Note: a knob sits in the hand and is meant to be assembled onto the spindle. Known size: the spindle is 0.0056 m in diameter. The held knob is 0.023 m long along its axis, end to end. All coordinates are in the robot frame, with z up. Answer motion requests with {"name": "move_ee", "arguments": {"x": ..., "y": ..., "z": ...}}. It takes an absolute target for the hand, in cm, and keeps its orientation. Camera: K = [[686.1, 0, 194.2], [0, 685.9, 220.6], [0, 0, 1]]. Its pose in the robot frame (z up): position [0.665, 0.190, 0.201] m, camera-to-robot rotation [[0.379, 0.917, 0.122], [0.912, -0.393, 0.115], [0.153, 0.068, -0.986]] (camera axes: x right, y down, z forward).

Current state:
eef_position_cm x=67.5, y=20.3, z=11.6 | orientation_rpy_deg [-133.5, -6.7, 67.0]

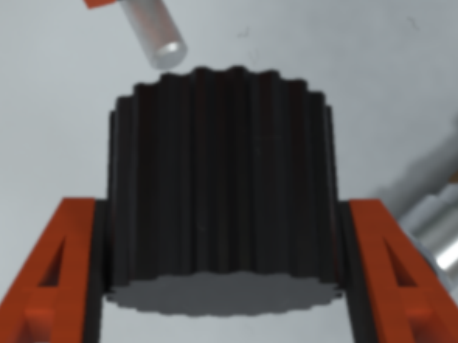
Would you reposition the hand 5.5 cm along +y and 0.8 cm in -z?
{"name": "move_ee", "arguments": {"x": 67.5, "y": 25.8, "z": 10.8}}
